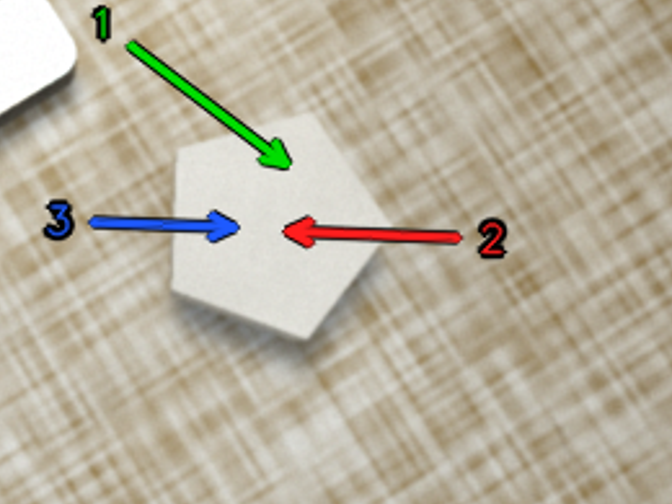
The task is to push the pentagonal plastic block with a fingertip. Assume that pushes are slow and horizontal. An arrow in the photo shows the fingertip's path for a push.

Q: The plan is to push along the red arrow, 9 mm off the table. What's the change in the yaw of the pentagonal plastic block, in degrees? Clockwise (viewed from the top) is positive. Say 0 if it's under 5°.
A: 0

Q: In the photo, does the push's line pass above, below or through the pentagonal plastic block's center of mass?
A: Through it

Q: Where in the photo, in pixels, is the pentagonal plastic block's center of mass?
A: (266, 227)

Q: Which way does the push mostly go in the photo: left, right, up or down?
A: left
